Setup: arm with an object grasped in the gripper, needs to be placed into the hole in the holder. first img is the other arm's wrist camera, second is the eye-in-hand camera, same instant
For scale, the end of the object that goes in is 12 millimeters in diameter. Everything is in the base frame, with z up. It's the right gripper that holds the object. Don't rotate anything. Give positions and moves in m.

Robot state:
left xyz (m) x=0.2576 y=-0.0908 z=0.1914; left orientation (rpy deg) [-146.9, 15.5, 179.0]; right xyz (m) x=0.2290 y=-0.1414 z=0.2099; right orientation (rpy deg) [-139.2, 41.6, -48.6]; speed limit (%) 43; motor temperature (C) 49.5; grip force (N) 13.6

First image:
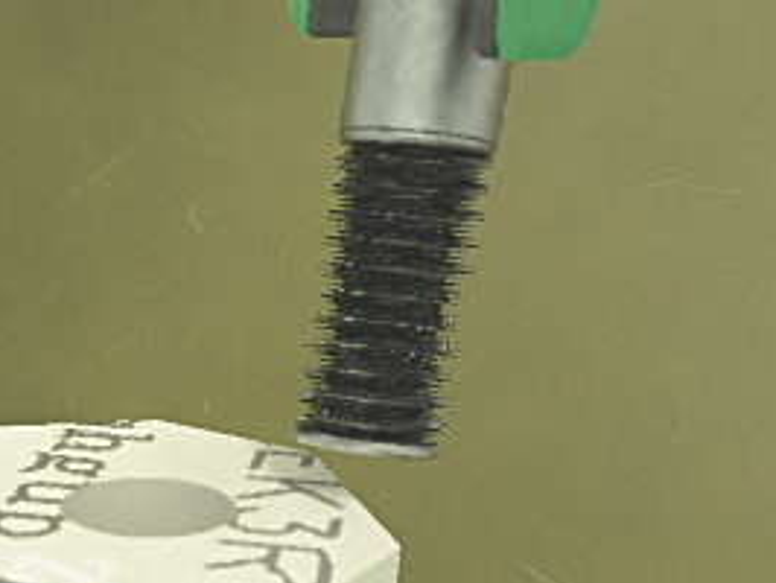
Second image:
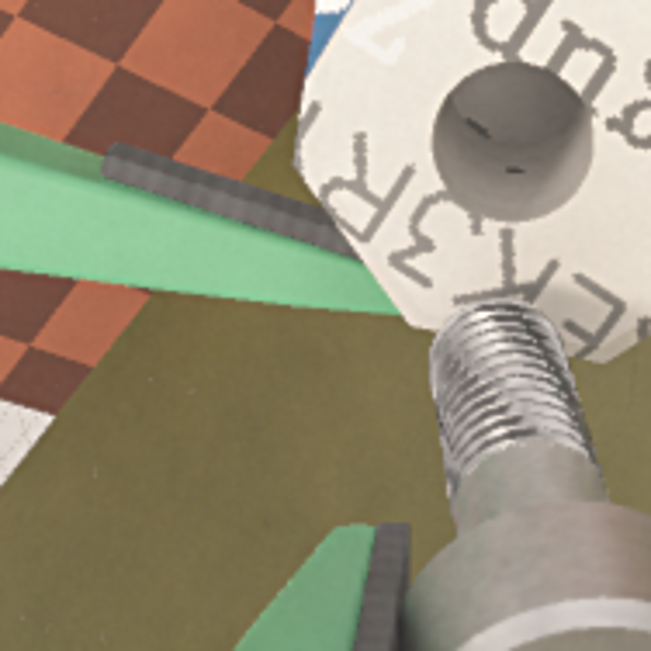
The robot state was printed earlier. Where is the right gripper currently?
x=0.2290 y=-0.1414 z=0.2099
